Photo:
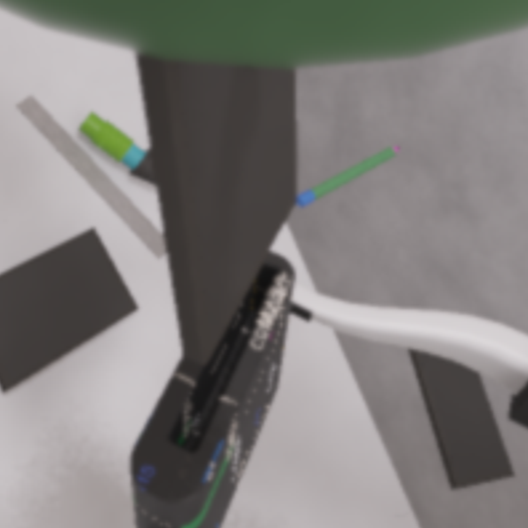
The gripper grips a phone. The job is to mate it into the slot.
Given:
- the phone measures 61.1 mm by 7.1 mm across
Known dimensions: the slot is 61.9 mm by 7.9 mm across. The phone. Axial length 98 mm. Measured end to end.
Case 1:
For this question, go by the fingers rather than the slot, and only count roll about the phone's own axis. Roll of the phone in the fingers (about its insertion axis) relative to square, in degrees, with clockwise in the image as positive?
29°
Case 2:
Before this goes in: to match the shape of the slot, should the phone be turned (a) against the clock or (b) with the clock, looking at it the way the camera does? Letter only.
a
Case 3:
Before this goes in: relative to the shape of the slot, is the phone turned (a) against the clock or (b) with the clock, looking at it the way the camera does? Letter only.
b
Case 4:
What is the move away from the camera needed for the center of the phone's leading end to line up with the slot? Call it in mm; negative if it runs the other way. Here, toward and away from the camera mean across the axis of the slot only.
-8.5
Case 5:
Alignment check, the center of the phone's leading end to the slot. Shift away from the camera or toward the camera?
toward
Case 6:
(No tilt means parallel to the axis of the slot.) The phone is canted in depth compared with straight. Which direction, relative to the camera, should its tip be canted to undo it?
Away from the camera
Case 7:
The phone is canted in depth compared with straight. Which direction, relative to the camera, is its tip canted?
Toward the camera
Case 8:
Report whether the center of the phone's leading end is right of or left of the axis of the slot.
right
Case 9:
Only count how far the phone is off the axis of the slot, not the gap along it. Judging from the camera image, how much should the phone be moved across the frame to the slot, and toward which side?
2.8 mm toward the left
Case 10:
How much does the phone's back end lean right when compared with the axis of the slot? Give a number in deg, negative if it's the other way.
-6
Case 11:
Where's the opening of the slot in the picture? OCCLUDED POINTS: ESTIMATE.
[229, 344]
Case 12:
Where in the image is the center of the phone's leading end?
[245, 270]
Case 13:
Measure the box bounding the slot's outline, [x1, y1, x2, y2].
[167, 258, 280, 451]
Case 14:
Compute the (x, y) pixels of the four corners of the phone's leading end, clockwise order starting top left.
[277, 195], [296, 201], [204, 365], [182, 355]
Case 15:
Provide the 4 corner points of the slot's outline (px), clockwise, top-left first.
[257, 258], [280, 268], [194, 451], [167, 437]
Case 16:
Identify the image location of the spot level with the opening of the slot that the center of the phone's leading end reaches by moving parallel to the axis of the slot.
[241, 319]
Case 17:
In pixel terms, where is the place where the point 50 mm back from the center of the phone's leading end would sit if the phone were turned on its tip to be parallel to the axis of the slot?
[256, 142]
